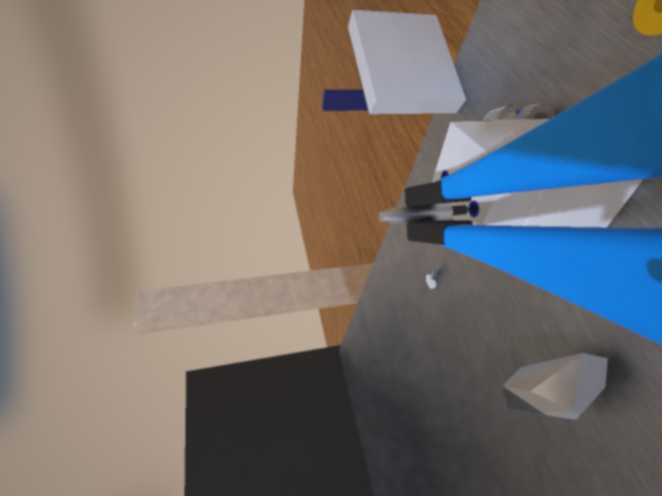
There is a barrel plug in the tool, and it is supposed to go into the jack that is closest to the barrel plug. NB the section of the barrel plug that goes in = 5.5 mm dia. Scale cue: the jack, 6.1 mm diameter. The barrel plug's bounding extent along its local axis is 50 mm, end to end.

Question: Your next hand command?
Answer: It's lined up and straight, so guide it straight in.
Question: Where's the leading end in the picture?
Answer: (466, 209)
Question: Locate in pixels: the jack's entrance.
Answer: (473, 208)
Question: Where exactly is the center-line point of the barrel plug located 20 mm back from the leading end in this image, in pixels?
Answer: (433, 212)
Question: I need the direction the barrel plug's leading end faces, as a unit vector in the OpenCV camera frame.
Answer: [0.97, -0.10, 0.23]
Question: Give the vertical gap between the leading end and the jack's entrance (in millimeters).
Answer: 4.9 mm
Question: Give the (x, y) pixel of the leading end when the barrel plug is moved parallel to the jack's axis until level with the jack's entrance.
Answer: (473, 208)
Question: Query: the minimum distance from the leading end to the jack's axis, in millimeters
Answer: 0.1 mm
